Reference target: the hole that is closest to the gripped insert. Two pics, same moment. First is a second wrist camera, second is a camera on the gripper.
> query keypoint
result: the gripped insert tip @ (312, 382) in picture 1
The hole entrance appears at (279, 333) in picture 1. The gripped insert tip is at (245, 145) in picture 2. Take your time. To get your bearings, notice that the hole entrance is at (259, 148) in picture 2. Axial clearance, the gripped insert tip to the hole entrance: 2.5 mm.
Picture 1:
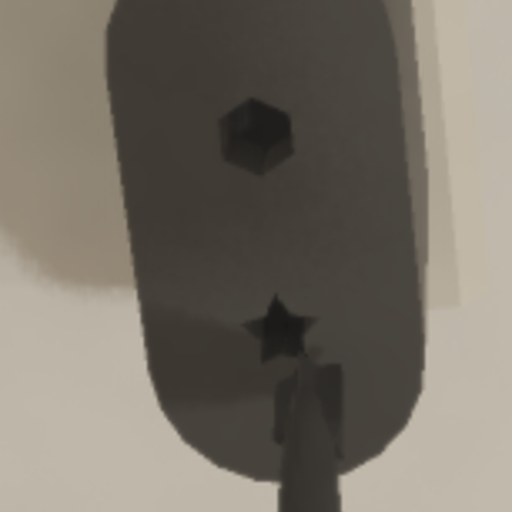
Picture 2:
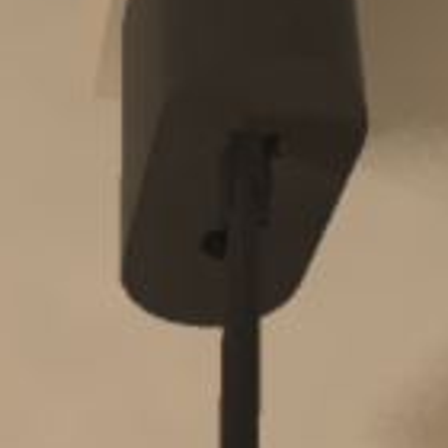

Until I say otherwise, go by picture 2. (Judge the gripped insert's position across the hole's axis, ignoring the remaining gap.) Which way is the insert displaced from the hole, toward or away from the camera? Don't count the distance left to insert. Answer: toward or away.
toward

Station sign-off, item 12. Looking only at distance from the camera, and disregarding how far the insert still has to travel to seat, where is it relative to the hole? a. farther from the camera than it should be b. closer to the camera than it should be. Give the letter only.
b

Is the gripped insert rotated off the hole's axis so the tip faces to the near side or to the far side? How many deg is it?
far side, 1 degree

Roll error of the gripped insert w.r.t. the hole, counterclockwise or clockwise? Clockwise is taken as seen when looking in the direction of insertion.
counterclockwise

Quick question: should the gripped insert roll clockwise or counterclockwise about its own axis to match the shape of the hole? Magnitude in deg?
clockwise, 13 degrees

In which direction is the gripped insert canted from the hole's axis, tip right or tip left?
right

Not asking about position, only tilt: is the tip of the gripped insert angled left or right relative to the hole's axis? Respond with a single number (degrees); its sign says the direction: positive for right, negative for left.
+3
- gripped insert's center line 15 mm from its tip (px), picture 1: (311, 483)
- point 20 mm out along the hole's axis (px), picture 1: (254, 464)
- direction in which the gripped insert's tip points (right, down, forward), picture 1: [-0.02, -0.31, 0.95]
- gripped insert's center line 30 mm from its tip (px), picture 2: (239, 418)
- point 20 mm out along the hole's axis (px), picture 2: (270, 319)
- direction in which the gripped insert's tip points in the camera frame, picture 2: [0.02, -0.88, 0.47]
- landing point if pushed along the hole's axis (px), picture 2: (244, 124)
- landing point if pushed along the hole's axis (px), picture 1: (314, 367)

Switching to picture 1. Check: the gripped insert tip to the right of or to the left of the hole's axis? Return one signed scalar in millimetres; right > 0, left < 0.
+2.9

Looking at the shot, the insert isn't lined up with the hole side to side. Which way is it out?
Right
